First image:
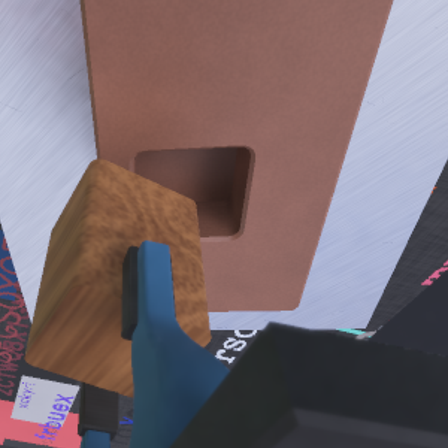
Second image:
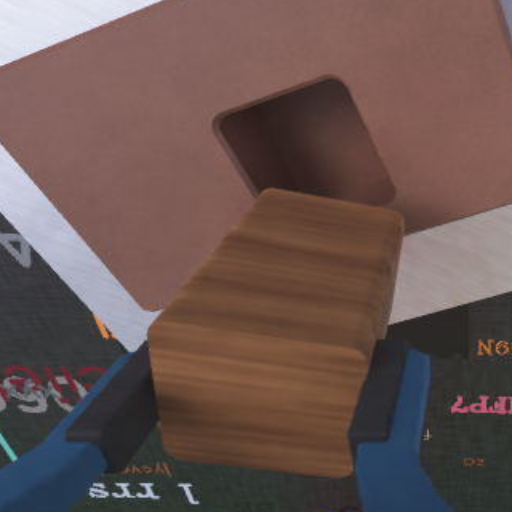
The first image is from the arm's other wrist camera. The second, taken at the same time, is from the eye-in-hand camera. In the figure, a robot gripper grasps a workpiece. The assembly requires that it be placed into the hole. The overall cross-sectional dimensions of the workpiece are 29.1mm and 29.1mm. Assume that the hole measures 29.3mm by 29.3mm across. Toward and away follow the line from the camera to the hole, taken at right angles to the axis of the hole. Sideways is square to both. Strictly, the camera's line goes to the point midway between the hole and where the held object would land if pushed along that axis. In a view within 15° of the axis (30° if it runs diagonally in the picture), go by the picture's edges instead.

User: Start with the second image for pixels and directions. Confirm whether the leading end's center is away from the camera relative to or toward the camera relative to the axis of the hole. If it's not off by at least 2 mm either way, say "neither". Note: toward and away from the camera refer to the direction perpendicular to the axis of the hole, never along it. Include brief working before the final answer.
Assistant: The second image: leading end at (330, 258), hole at (309, 163)
The first image: leading end at (120, 221), hole at (189, 199)
Let g be the gap along the axis, d the offset away from the second image's camera, and s the offset to the right in the second image
s ≈ 14.0 mm
In the second image it looks 13.6 mm out along the axis: 0.49 g + 0.86 d - 0.11 s = 13.6
In the first image it looks 2.8 mm out along the axis: 0.61 g - 0.71 d + 0.36 s = 2.8
Solving: g = 10.1 mm, d = 11.8 mm
Answer: Away
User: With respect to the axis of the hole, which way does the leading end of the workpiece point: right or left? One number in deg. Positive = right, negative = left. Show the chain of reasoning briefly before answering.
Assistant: Leading end at (330, 258)
30 mm back along its center line: (282, 360)
If it were straight, that would be at (279, 358)
The difference has a component of 3.9 px right
At about 6.29 px/mm, that's 3.9 / 6.29 = 0.6 mm
Its rear end leans asin(0.6 / 30) = 1° that way, so its leading end points left
Answer: -1
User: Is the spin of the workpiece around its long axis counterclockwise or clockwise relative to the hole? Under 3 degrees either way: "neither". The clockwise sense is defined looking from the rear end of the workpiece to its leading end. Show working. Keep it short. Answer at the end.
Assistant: Across its leading end, its midline runs from (259, 246) to (398, 269)
Matched to the hole, that would run from (270, 276) to (392, 239)
So it's rolled about 31° clockwise
Answer: Clockwise
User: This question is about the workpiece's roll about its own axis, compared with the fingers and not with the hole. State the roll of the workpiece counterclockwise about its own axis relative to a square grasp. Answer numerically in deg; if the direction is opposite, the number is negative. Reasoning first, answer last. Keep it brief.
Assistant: Across its leading end, its midline runs from (259, 246) to (398, 269)
Square in the fingers, that would run from (261, 259) to (398, 257)
So it's rolled about 13° clockwise
Answer: -13
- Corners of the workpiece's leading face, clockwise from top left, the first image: (94, 154), (201, 203), (141, 274), (47, 237)
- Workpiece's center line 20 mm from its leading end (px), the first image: (117, 277)
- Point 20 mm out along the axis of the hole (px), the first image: (196, 249)
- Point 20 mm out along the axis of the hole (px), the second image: (274, 205)
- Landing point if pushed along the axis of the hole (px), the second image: (342, 234)
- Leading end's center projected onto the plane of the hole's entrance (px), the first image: (121, 197)
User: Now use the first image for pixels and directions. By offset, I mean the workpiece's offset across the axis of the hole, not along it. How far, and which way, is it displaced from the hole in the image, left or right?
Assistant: 18.2 mm left
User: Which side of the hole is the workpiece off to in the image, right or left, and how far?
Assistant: Left, 18.2 mm
